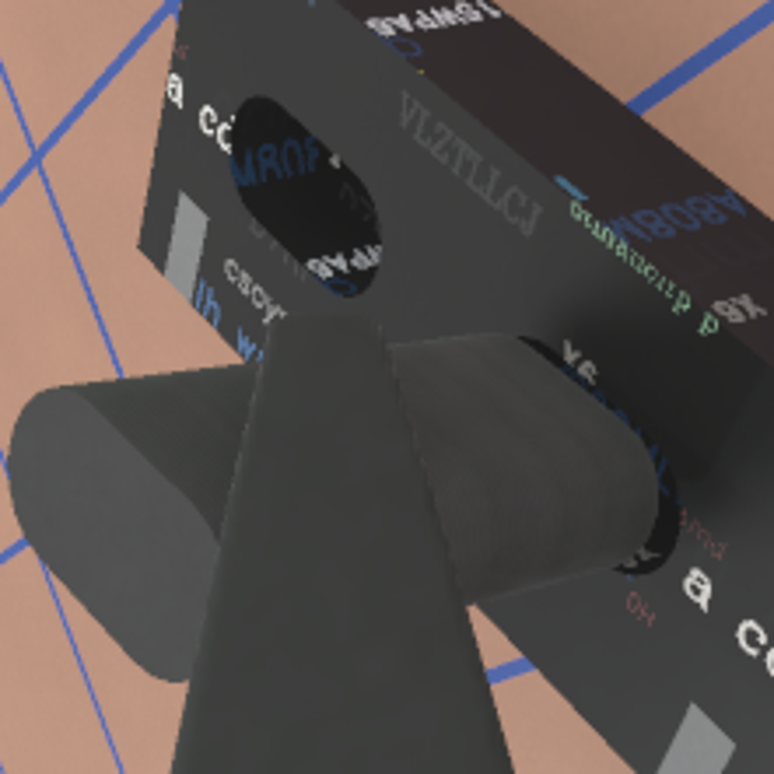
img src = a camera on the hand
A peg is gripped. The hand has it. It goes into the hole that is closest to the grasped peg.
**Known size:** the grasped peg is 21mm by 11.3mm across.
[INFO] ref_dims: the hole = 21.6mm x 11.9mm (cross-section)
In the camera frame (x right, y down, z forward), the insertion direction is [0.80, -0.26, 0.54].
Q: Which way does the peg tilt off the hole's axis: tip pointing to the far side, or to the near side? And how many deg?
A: Far side, 10.9 degrees
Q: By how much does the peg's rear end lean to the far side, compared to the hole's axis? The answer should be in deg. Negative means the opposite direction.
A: -10.9
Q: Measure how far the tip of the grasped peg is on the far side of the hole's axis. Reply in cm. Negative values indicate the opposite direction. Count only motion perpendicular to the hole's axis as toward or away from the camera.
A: -0.19
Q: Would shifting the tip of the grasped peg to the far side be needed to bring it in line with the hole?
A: Yes
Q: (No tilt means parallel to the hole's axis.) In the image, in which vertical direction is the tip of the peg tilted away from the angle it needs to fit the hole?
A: Down
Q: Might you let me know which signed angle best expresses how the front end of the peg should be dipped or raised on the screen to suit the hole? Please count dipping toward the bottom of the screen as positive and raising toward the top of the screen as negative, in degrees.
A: -4.8°
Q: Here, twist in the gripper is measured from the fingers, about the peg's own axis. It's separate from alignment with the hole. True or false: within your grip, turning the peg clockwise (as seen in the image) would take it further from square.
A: True
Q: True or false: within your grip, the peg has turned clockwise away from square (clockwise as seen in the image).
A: True
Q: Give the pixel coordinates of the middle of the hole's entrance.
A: (575,454)
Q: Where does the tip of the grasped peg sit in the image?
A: (544,449)
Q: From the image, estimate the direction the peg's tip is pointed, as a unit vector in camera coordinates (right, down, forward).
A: [0.72, -0.14, 0.68]
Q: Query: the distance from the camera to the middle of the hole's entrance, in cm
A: 14.6 cm
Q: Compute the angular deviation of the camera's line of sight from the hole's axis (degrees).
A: 49.0 degrees
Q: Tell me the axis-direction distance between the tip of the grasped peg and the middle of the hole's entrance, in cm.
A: 0.42 cm
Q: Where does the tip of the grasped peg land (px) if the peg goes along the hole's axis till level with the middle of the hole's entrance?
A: (586,434)
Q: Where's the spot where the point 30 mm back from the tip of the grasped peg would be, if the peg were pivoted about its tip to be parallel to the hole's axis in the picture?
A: (196,565)
